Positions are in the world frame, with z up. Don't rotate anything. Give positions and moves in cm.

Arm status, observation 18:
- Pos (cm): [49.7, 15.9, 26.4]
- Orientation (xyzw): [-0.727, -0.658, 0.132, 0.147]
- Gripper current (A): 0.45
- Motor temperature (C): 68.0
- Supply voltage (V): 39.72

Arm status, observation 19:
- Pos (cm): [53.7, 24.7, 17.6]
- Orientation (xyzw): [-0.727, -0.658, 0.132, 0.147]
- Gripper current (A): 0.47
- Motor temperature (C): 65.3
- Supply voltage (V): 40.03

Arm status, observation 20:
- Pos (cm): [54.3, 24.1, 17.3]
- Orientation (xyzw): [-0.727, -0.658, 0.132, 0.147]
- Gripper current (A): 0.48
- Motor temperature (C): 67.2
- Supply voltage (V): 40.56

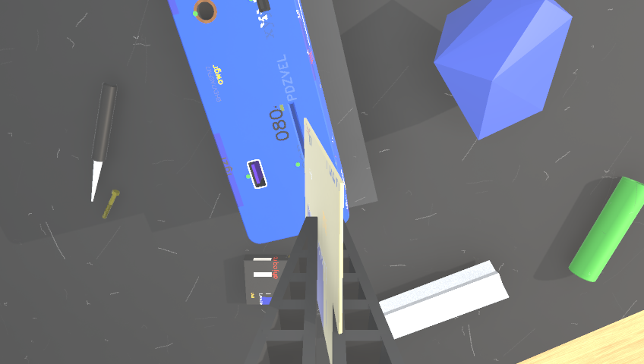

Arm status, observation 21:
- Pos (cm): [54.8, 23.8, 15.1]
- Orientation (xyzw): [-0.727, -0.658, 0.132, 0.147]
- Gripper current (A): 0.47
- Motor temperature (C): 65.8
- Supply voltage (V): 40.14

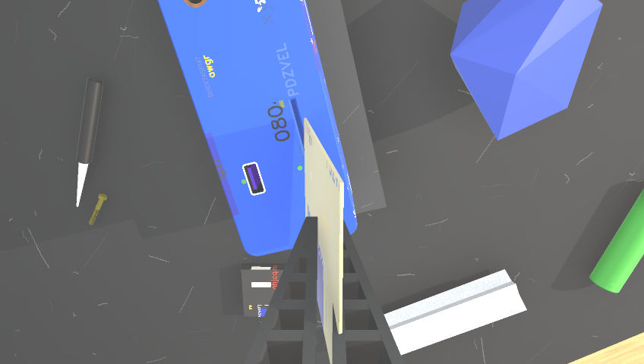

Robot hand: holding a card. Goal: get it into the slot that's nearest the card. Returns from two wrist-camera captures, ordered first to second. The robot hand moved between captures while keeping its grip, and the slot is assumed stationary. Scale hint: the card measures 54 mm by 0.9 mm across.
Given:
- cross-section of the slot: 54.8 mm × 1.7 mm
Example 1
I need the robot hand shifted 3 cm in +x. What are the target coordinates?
[57.8, 23.8, 15.1]

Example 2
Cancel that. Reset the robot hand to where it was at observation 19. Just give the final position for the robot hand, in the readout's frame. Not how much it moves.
[53.7, 24.7, 17.6]
